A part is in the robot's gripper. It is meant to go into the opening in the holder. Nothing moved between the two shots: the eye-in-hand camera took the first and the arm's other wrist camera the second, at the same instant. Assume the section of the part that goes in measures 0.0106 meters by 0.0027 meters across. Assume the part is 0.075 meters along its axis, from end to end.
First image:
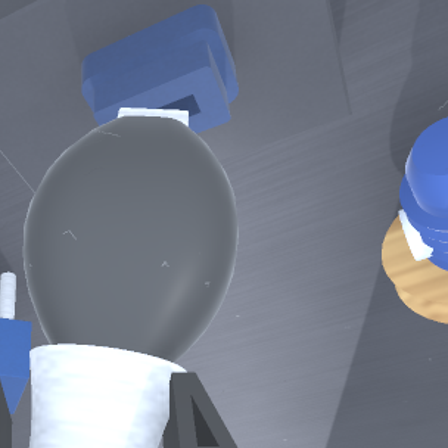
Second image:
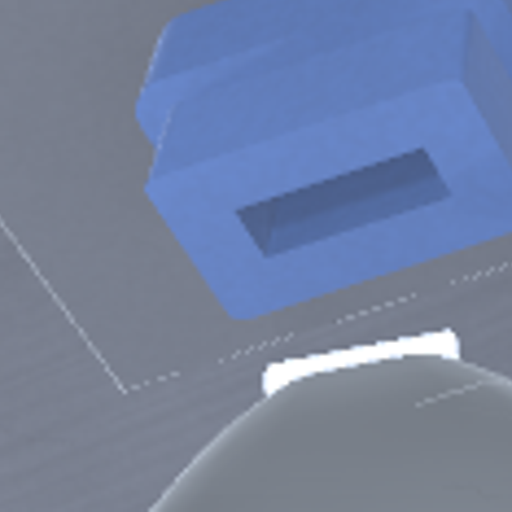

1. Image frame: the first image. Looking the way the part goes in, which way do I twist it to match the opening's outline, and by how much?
Counterclockwise, 21°
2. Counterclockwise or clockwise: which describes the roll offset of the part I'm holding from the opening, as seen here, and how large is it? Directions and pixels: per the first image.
Clockwise, 21°.
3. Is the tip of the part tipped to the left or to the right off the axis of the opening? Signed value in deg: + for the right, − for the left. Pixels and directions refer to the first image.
11
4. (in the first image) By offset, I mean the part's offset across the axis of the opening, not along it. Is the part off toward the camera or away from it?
toward
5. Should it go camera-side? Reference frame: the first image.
No.
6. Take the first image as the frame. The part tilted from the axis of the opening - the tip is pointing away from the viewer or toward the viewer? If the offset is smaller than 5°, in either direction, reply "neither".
neither
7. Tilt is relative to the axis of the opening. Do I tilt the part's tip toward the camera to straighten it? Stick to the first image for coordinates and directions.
No.
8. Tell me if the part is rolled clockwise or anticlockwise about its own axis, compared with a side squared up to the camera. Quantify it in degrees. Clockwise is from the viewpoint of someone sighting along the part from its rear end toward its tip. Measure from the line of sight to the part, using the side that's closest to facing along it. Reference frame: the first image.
Anticlockwise, 9°
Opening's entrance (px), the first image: (162, 117)
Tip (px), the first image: (154, 115)
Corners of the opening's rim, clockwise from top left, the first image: (123, 121), (192, 94), (201, 112), (133, 138)
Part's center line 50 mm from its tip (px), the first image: (96, 418)
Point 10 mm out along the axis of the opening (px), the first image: (165, 161)
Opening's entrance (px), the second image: (343, 203)
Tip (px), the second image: (362, 364)
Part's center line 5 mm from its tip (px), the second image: (367, 432)
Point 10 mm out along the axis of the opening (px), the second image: (316, 340)
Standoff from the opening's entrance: 6.3 mm
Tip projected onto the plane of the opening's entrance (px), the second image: (377, 279)
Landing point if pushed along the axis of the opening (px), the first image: (152, 87)
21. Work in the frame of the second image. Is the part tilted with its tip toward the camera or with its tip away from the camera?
It's tilted 6° with its tip away from the camera.
